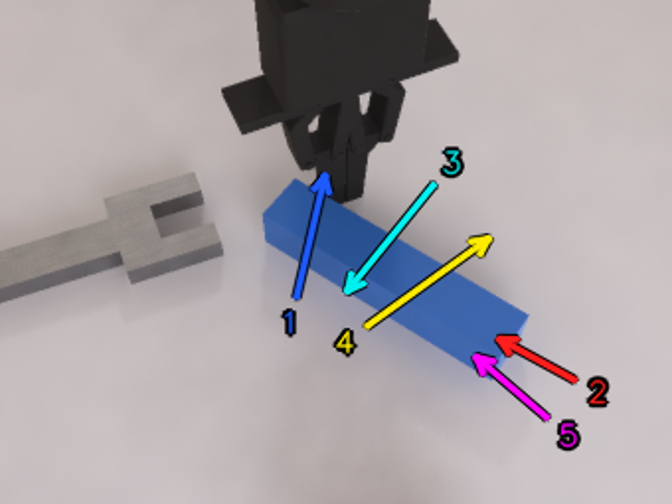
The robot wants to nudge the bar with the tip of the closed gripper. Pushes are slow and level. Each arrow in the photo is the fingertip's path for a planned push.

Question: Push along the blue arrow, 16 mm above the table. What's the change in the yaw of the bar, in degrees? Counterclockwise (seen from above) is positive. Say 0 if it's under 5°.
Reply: -31
